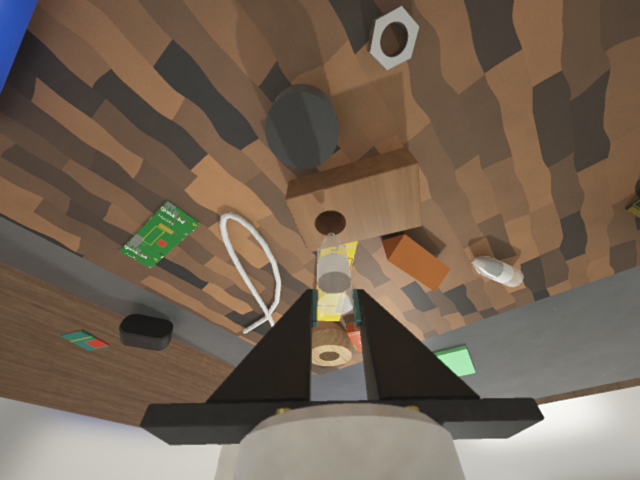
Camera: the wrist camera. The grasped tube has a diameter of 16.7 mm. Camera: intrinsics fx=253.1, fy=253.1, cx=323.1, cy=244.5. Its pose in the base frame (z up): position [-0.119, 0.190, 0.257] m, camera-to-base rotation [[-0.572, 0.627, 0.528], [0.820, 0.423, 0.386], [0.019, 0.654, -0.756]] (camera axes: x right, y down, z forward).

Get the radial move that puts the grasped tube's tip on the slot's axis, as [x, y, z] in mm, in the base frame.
[-0.3, -0.2, 0.0]

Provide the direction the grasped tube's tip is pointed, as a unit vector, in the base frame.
[0.00, 0.00, -1.00]

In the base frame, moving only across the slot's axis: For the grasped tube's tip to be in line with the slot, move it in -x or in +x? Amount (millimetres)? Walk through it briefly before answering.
Move right ≈ 0.0 mm, along [-0.63, 0.78, 0.00]
Move away from the camera ≈ -0.4 mm, along [0.78, 0.63, 0.00]
x: 0.0 × -0.63 + -0.4 × 0.78 = -0.3 mm
So: 0.3 mm -x

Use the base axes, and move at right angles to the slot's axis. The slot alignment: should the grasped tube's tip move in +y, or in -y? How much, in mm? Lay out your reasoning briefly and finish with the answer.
Move right ≈ 0.0 mm, along [-0.63, 0.78, 0.00]
Move away from the camera ≈ -0.4 mm, along [0.78, 0.63, 0.00]
y: 0.0 × 0.78 + -0.4 × 0.63 = -0.3 mm
So: 0.3 mm -y

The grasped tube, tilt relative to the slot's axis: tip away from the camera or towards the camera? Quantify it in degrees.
0°

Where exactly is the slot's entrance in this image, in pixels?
(330, 223)

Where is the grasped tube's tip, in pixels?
(331, 235)

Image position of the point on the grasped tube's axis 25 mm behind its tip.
(333, 264)

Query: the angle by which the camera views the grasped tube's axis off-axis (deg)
39

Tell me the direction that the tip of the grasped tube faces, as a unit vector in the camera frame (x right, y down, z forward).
[-0.02, -0.65, 0.76]

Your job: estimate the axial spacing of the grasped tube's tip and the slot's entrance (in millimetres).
11.4

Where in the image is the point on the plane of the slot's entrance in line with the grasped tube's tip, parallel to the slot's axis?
(330, 224)

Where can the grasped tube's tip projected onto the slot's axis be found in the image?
(331, 234)

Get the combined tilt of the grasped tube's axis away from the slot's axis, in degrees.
0
